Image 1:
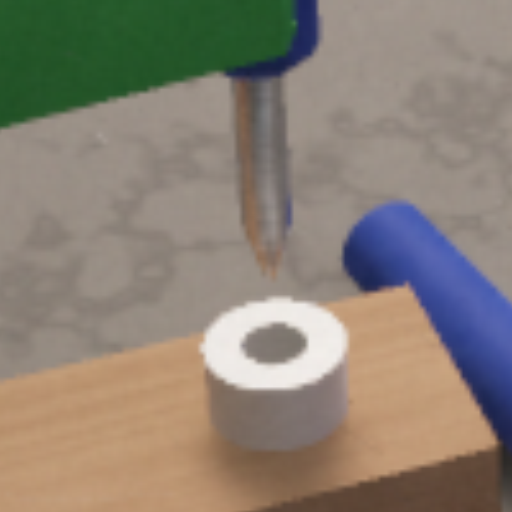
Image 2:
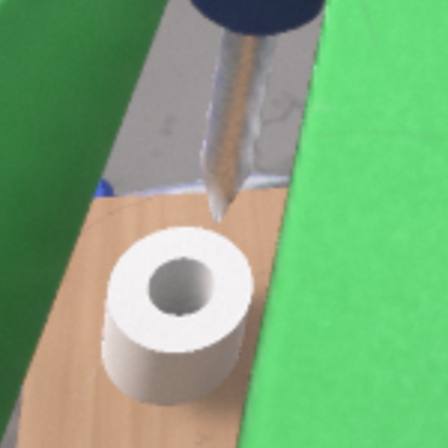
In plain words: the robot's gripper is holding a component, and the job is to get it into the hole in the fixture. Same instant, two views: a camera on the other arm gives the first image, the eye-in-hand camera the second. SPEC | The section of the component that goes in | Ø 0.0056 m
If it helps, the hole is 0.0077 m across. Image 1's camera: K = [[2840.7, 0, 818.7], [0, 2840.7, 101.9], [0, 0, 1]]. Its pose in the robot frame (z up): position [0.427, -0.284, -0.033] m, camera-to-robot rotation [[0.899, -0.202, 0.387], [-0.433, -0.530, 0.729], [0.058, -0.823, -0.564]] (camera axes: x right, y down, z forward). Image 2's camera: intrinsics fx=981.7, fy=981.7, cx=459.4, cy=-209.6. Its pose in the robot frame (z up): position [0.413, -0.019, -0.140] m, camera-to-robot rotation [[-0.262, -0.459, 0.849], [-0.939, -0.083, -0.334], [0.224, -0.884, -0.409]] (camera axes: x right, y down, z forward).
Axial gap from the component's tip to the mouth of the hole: 1.15 cm
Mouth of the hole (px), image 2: [181, 285]
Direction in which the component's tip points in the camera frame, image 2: [-0.22, 0.88, 0.41]
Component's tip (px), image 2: [217, 220]
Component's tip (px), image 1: [270, 279]
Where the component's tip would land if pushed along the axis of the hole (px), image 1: [275, 358]
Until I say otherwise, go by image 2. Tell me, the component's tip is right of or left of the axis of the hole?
Right
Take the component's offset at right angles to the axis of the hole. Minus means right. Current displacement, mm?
-2.7 mm
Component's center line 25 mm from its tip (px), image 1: [258, 97]
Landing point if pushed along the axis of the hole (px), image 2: [205, 289]
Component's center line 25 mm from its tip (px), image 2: [247, 46]
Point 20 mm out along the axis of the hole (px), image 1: [265, 205]
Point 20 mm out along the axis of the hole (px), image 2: [201, 160]
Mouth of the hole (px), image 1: [274, 344]
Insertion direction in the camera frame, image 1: [-0.06, 0.82, 0.56]
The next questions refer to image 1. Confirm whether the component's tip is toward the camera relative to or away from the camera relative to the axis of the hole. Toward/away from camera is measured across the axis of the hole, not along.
Toward
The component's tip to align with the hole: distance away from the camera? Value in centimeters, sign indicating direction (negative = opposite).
+0.27
